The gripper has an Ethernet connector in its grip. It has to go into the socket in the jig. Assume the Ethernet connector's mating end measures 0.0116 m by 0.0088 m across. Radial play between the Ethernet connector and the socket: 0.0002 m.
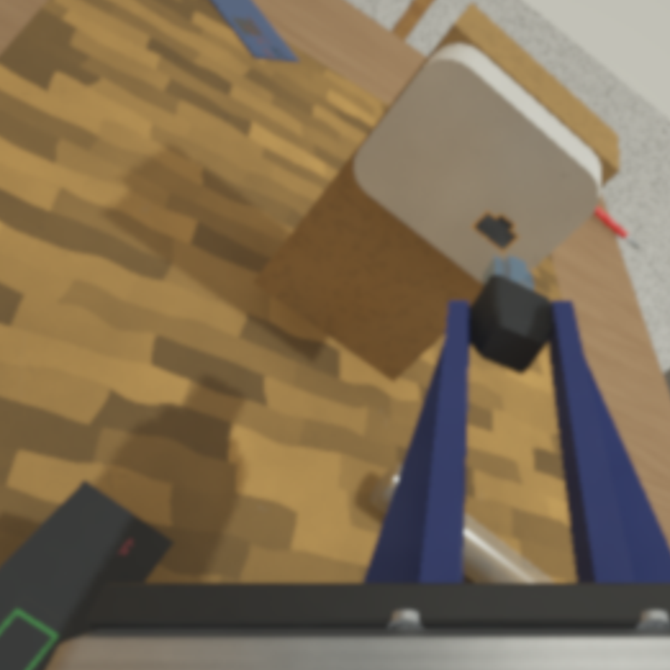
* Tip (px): (507,273)
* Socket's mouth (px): (495,231)
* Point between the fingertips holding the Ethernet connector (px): (509,316)
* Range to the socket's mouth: 21.0 cm
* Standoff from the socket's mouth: 27.0 mm
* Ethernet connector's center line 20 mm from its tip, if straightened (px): (497,315)
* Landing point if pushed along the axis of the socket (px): (518,226)
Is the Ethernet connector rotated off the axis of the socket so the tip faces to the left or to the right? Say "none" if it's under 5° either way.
Left
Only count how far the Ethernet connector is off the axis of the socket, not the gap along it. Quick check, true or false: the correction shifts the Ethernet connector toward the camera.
False
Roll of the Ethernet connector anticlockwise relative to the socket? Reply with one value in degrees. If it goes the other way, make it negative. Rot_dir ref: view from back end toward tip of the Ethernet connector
11
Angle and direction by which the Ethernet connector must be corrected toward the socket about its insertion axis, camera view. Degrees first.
11° clockwise
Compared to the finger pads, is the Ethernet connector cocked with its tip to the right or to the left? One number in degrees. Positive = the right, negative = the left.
0
